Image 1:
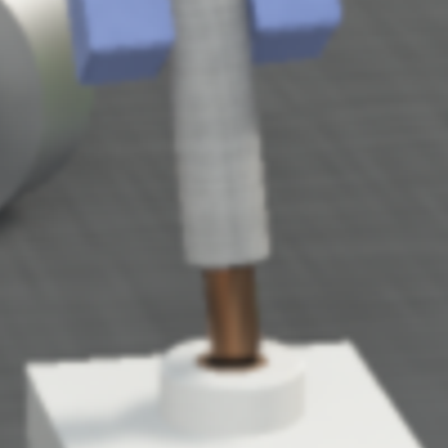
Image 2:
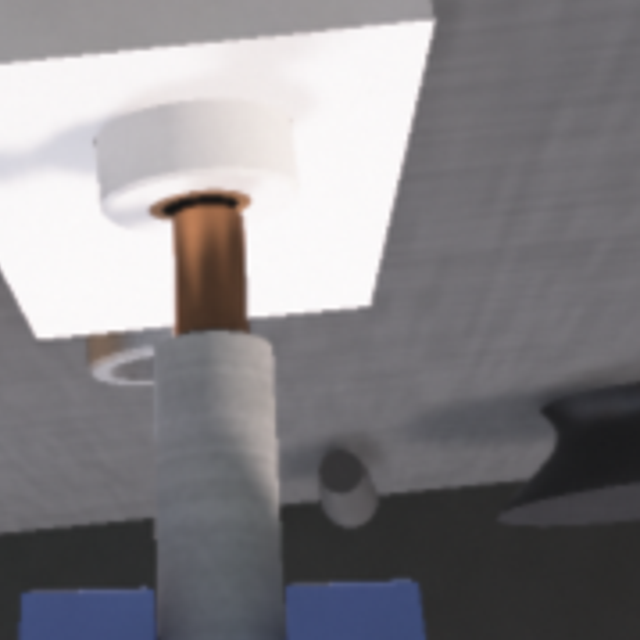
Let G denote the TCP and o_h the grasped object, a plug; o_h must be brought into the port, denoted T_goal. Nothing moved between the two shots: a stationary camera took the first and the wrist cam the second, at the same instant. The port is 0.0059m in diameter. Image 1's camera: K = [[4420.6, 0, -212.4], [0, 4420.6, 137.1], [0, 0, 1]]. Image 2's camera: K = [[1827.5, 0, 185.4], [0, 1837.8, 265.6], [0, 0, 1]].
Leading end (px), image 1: [236, 357]
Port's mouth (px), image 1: [231, 361]
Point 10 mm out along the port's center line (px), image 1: [231, 270]
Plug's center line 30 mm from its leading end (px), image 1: [211, 77]
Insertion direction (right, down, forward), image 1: [0.03, 0.95, 0.30]
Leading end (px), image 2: [208, 210]
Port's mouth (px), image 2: [200, 206]
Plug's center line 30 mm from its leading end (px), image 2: [220, 615]
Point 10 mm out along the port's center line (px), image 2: [213, 336]
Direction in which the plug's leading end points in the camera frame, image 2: [-0.02, -0.93, 0.36]
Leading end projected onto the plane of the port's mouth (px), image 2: [207, 205]
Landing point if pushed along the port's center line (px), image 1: [236, 360]
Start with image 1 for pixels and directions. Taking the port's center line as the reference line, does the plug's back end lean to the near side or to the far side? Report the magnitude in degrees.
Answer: Far side, 5.1 degrees
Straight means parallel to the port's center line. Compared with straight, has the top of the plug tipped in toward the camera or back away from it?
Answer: It has tipped 5.1 degrees back away from the camera.
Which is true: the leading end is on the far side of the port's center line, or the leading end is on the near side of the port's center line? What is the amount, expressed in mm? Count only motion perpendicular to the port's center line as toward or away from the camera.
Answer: Far side, 0.1 mm
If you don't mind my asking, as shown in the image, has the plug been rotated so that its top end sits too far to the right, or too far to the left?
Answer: Its top end sits 4.8° too far to the left.
